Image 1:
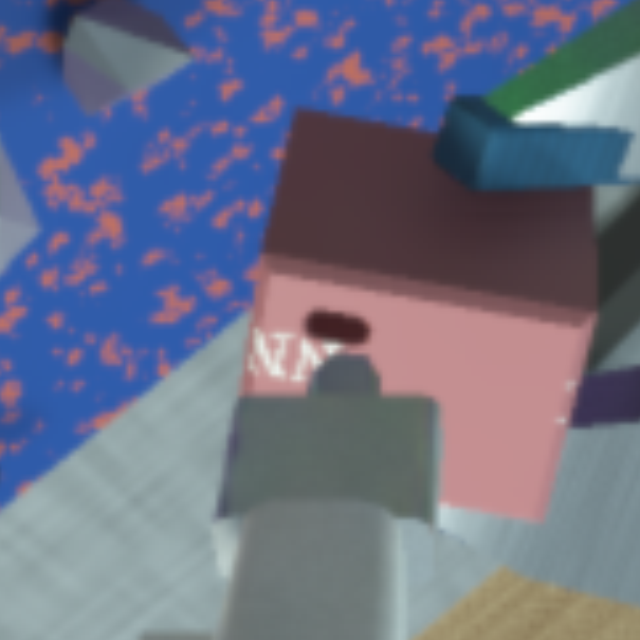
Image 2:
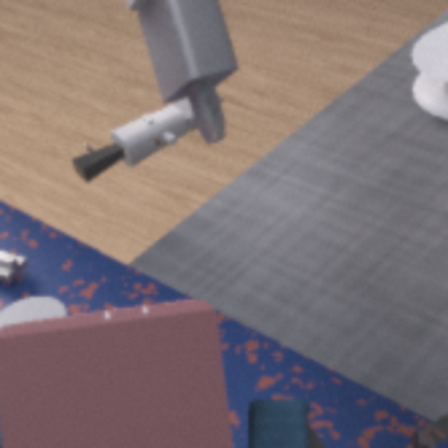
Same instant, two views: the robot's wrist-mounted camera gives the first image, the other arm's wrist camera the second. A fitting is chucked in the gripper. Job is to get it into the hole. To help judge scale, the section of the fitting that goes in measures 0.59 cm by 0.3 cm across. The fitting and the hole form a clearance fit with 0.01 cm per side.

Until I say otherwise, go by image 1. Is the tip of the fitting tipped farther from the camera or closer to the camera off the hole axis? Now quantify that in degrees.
closer, 9°
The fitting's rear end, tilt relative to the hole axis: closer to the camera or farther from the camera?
farther
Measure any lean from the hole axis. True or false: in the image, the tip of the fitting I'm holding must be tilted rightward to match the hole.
True
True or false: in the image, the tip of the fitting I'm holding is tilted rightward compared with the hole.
False
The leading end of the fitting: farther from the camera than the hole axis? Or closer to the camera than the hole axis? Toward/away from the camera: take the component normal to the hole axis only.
closer
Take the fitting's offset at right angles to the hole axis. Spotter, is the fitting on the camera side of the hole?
Yes
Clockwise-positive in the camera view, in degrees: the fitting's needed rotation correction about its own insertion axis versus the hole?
12°
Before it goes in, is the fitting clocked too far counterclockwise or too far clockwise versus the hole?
counterclockwise
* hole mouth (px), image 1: [336, 328]
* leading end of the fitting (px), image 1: [347, 361]
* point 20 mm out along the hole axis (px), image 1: [314, 456]
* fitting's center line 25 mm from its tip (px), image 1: [318, 594]
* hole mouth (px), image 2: [158, 304]
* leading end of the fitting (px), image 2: [216, 141]
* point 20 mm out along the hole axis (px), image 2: [140, 152]
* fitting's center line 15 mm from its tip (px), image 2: [184, 33]
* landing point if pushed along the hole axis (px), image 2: [236, 293]
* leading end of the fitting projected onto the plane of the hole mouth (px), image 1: [367, 236]
